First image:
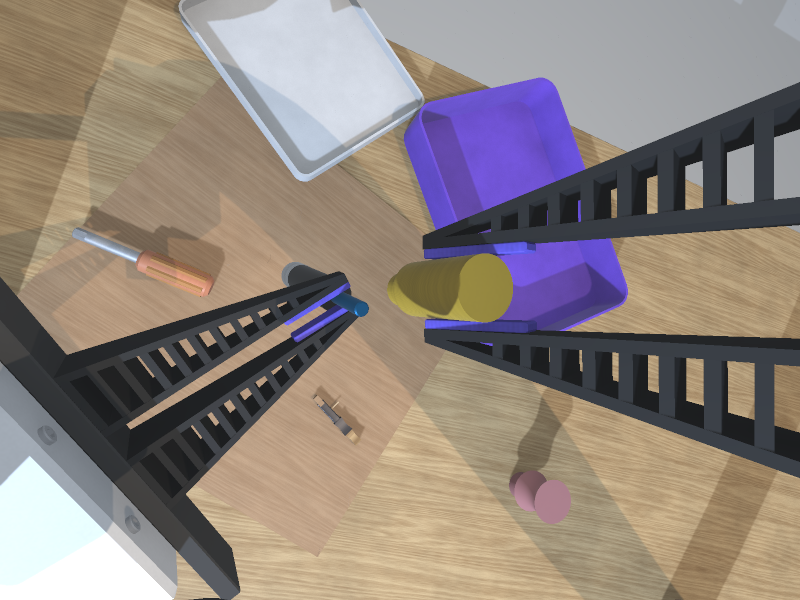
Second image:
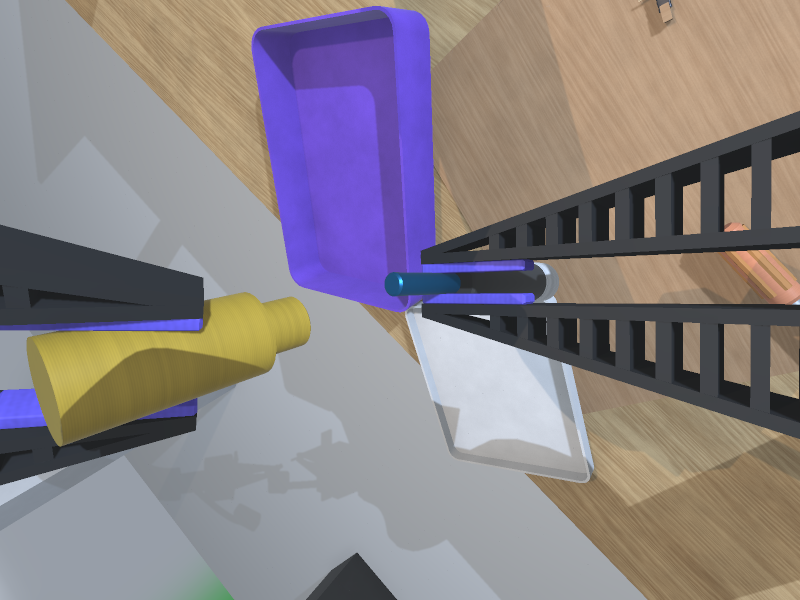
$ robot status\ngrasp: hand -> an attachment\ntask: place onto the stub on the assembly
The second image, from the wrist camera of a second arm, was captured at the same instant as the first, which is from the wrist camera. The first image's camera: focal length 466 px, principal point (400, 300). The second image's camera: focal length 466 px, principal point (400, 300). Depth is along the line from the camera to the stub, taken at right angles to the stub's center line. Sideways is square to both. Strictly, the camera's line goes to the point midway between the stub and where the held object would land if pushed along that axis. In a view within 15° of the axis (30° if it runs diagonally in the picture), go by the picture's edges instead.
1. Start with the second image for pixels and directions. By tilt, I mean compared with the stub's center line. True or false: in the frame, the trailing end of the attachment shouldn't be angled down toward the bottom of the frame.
True
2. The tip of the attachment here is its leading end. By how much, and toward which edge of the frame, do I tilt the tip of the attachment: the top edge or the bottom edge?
9° toward the bottom edge
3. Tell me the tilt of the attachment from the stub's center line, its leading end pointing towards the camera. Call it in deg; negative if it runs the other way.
4
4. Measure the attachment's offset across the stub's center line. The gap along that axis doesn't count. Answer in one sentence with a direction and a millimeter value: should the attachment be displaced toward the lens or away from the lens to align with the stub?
It should be displaced 8 mm toward the lens.
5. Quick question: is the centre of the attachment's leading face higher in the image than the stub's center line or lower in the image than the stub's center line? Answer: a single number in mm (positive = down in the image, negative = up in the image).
6
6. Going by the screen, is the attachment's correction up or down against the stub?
The correction is up on the screen.
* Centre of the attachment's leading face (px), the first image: (401, 289)
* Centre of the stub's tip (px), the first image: (362, 309)
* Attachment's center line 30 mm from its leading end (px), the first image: (462, 288)
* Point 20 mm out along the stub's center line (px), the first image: (391, 324)
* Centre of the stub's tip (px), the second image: (391, 284)
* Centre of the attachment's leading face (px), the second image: (296, 320)
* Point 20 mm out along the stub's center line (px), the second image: (316, 285)
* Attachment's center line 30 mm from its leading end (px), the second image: (117, 371)
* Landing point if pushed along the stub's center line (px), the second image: (365, 314)
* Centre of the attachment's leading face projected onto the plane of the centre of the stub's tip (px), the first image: (373, 279)
